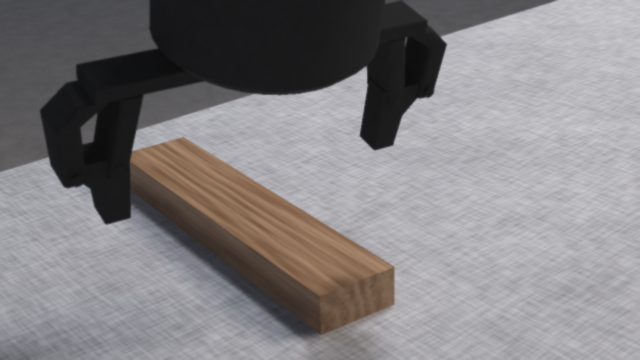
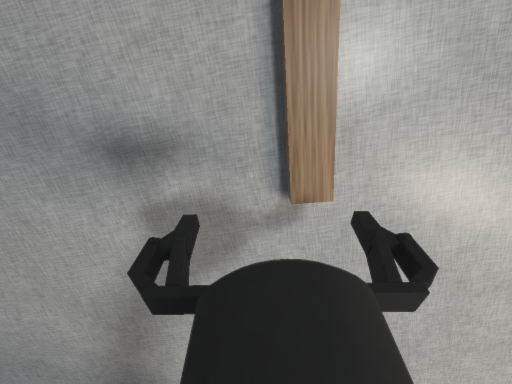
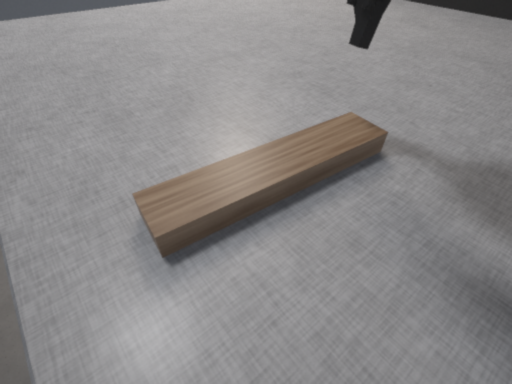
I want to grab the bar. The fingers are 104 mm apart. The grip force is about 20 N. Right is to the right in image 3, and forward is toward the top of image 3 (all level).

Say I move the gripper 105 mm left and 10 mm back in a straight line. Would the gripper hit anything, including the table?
No
